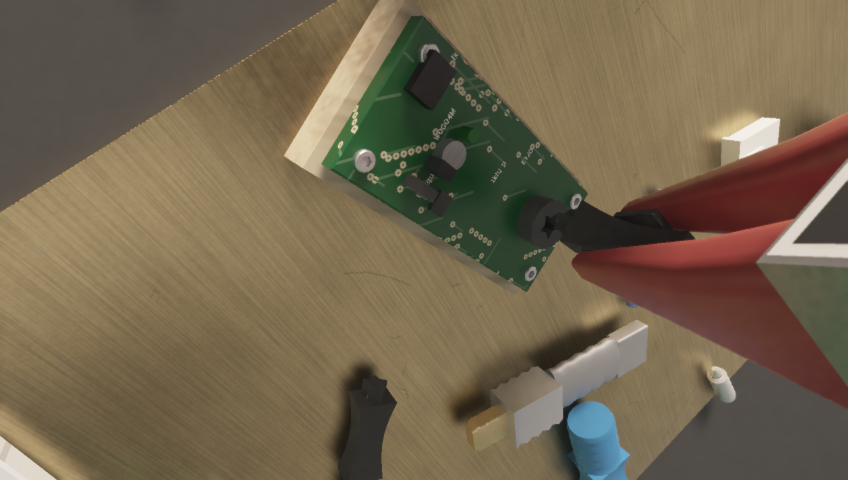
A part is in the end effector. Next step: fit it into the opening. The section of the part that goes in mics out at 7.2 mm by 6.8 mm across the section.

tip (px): (562,221)
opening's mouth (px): (550,225)
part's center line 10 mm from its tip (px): (594,232)
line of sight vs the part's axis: 53°
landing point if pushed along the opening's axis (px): (536,210)
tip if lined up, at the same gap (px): (576,236)
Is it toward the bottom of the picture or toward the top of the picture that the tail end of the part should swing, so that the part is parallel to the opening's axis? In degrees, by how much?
down, 2°
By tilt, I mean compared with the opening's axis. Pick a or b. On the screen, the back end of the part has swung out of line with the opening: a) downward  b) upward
b
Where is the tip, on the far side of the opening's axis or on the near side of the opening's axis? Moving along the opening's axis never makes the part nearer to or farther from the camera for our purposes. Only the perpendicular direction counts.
near side
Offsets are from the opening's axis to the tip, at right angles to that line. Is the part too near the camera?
Yes
